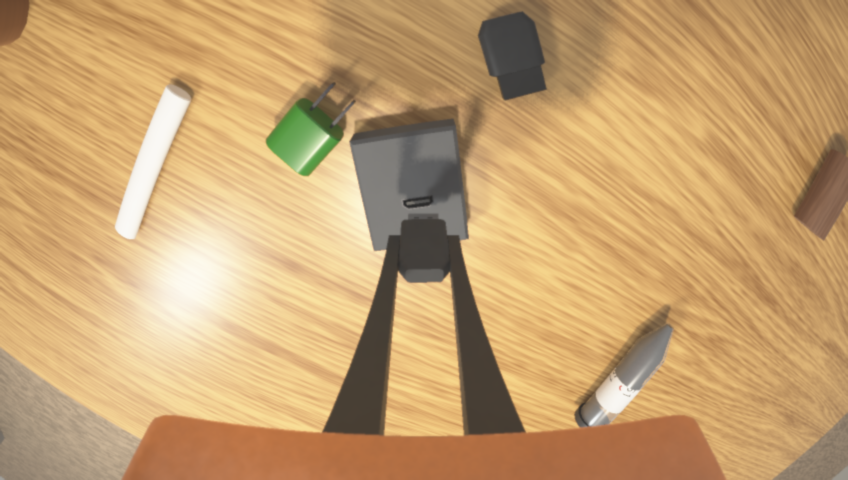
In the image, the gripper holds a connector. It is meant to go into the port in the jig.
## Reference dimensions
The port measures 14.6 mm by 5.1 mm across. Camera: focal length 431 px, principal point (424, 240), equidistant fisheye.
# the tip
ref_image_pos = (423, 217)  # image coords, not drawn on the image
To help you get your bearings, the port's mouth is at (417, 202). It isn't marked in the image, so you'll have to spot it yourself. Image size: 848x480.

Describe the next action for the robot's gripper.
Swing the connector's back end 3 degrees towards the camera, pivoting on its tip. Twist it 8 degrees counterclockwise, as seen from its back end. Shift the connector 2.6 mm left and 3.2 mm towards the camera. Then push it straight in.
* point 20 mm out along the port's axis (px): (417, 220)
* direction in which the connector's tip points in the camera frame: [-0.01, -0.53, 0.85]
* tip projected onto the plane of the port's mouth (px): (423, 208)
